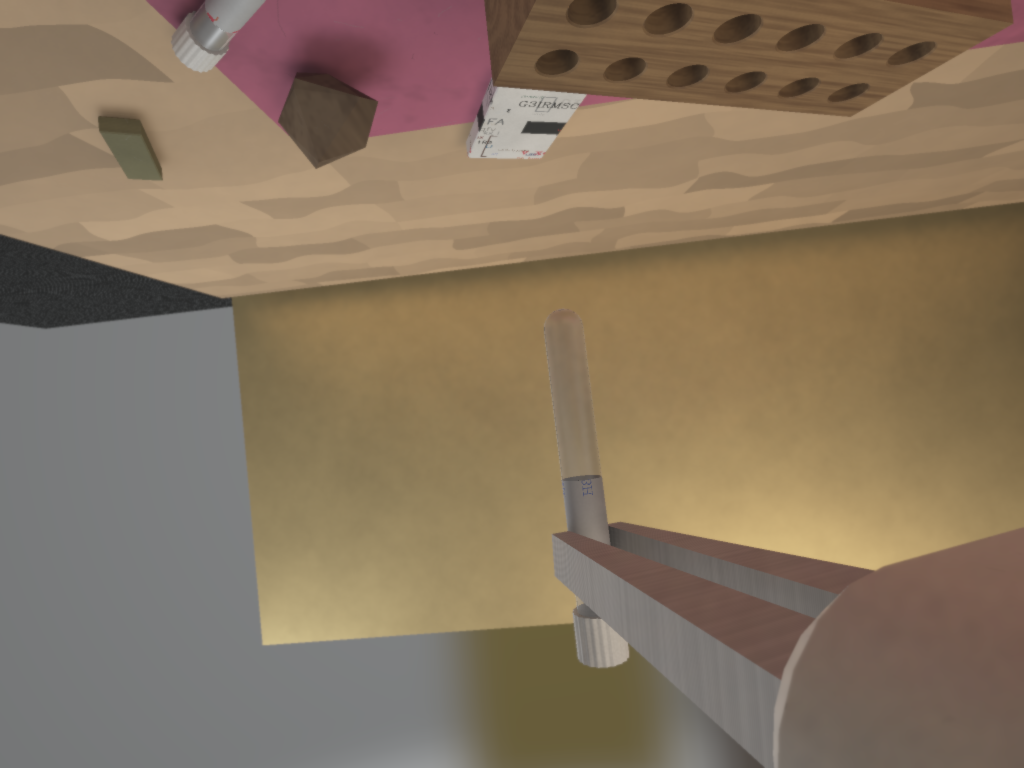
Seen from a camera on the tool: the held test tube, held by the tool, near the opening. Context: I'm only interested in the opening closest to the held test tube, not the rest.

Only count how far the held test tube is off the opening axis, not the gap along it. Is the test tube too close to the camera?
Yes.
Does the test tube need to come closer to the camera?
No.
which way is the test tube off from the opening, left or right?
left
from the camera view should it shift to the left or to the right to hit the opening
to the right
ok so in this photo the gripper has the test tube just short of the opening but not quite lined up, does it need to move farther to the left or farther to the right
farther to the right
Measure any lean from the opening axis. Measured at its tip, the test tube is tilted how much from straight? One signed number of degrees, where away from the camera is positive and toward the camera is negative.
+2°
